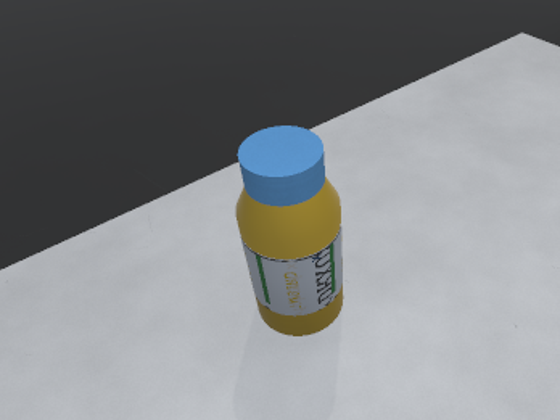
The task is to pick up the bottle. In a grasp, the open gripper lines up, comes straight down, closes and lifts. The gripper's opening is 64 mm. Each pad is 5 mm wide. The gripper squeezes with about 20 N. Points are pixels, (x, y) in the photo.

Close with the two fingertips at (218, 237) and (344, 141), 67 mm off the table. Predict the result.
It's held firmly, and lifts cleanly.
